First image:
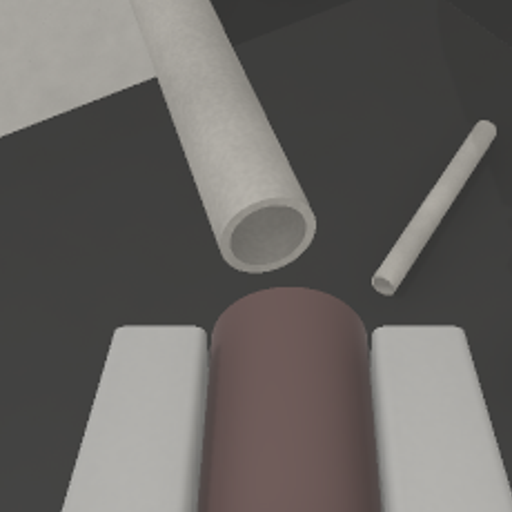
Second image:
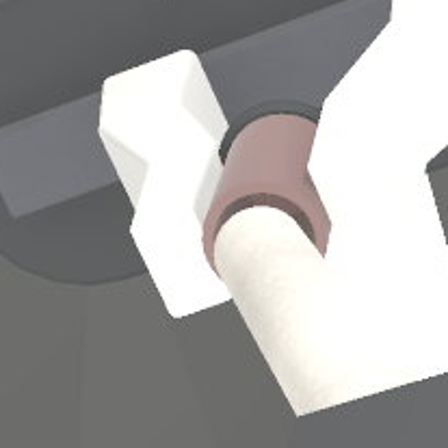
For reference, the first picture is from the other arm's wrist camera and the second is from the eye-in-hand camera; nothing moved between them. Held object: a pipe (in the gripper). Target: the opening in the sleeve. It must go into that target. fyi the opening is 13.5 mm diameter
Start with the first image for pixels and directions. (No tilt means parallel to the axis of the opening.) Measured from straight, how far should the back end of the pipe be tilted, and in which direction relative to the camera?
3°, away from the camera
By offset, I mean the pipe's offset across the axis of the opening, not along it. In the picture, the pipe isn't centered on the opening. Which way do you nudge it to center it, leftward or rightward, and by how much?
Rightward, 2.5 mm
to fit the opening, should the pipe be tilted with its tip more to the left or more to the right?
left
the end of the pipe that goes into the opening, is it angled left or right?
right
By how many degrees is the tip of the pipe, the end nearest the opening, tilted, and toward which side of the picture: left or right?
18° to the right
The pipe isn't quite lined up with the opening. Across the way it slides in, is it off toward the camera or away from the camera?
toward
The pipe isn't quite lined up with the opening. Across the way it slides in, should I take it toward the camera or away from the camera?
away
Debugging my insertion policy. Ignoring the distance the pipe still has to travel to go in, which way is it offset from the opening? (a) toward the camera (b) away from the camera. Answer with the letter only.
a
